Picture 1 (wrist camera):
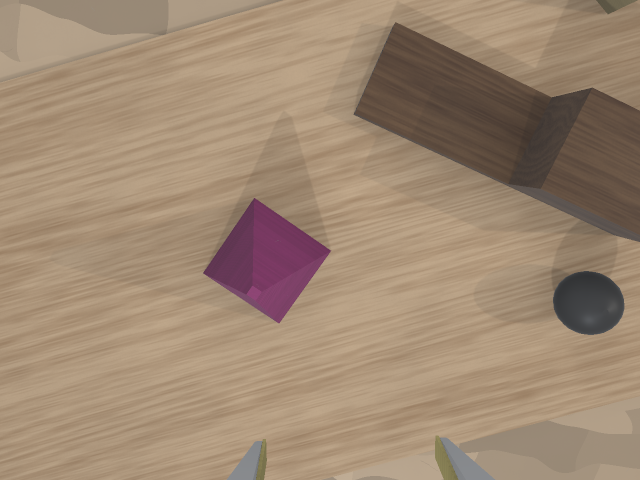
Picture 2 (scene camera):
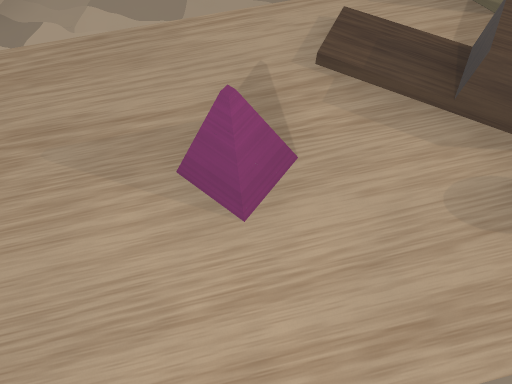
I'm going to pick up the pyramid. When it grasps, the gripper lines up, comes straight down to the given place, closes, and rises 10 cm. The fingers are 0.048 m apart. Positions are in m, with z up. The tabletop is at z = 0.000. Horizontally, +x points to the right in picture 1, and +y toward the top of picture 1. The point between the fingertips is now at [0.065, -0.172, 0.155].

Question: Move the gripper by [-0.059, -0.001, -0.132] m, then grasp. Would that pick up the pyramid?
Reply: No.
